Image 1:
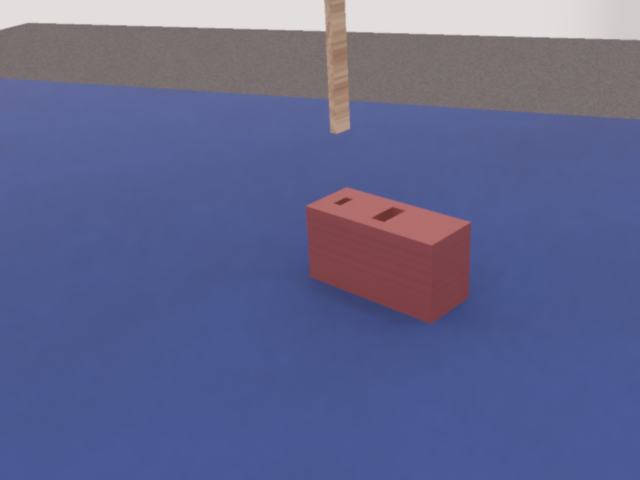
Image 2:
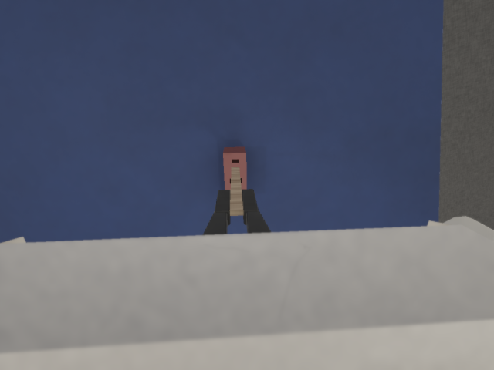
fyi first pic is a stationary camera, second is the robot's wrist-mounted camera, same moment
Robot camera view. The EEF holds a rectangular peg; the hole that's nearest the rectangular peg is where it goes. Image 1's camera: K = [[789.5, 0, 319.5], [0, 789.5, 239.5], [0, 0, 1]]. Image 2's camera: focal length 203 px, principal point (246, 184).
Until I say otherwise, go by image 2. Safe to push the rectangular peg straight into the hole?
Yes. It's lined up and straight, so push it straight in.
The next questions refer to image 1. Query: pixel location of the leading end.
(340, 130)
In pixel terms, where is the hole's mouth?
(343, 201)
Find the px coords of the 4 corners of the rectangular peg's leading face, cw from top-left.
(330, 132), (343, 127), (350, 128), (337, 133)
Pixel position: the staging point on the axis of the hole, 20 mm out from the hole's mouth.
(341, 151)
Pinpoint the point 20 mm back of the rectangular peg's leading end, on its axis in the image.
(337, 77)
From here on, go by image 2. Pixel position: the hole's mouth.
(235, 160)
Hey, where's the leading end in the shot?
(235, 168)
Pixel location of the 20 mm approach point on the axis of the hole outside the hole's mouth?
(235, 166)
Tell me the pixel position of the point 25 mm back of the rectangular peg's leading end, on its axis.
(235, 178)
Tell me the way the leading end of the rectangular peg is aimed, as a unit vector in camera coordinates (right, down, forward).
[-0.06, -0.37, 0.93]
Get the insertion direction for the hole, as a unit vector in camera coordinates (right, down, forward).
[-0.06, -0.37, 0.93]
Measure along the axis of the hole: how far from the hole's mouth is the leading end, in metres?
0.0283 m
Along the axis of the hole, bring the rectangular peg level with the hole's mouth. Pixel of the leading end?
(235, 160)
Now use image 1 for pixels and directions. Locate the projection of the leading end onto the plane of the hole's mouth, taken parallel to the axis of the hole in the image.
(343, 201)
